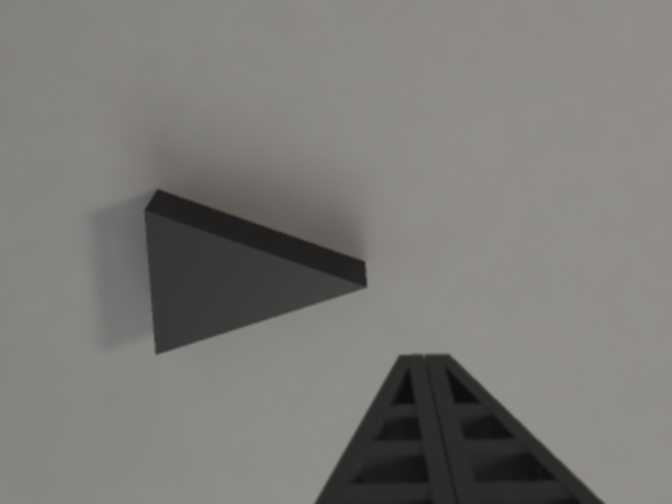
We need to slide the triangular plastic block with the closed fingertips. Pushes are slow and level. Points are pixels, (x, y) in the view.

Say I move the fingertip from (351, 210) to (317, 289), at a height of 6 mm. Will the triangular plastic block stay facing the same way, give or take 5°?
No.
